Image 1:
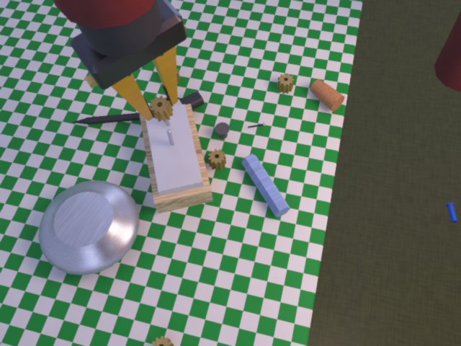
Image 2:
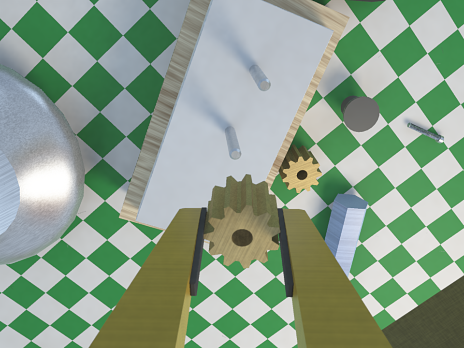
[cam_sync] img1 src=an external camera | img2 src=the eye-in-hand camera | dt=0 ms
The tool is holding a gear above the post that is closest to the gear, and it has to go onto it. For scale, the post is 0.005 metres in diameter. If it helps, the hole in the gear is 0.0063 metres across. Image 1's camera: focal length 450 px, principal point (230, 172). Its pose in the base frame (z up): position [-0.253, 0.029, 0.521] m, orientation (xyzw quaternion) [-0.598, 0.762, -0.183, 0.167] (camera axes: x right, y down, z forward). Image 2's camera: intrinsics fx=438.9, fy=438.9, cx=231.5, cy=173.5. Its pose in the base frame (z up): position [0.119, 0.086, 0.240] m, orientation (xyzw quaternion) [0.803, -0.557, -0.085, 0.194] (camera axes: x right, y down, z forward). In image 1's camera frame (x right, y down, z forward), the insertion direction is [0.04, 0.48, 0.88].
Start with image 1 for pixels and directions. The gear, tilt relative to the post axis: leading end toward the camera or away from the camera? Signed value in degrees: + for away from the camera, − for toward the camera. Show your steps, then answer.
Leading end at (163, 113)
10 mm back along its center line: (161, 108)
If it were straight, that would be at (162, 108)
The difference has a component of 0.6 px toward the camera
At about 0.72 px/mm, that's 0.6 / 0.72 = 0.8 mm
Its tail end leans asin(0.8 / 10) = 5° that way, so its leading end points away from the camera
Final answer: 5

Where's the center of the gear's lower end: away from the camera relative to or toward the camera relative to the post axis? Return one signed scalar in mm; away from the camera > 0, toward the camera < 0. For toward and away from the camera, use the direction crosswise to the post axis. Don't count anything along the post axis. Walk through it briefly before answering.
Image 1: leading end at (163, 113), post at (168, 130)
Image 2: leading end at (242, 204), post at (235, 154)
Let g be the gap along the axis, d the offset away from image 1's camera, and s the offset to the right in image 1
s ≈ -0.2 mm
In image 1 it looks 20.1 mm out along the axis: 0.58 g + 0.82 d = 20.1
In image 2 it looks 16.4 mm out along the axis: 0.38 g - 0.8 d + 0.47 s = 16.4
Solving: g = 38.2 mm, d = -2.5 mm
Final answer: -2.5

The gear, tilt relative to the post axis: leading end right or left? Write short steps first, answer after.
Leading end at (163, 113)
10 mm back along its center line: (161, 108)
If it were straight, that would be at (162, 108)
The difference has a component of 0.7 px left
At about 0.91 px/mm, that's 0.7 / 0.91 = 0.8 mm
Its tail end leans asin(0.8 / 10) = 5° that way, so its leading end points right
Final answer: Right
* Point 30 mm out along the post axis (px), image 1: (164, 116)
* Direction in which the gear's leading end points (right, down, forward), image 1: [0.09, 0.39, 0.92]
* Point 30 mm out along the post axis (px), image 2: (242, 186)
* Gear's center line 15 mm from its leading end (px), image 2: (242, 229)
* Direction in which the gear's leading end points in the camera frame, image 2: [0.02, -0.46, 0.89]
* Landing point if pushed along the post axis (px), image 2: (233, 160)
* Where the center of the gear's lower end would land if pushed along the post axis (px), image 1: (168, 132)
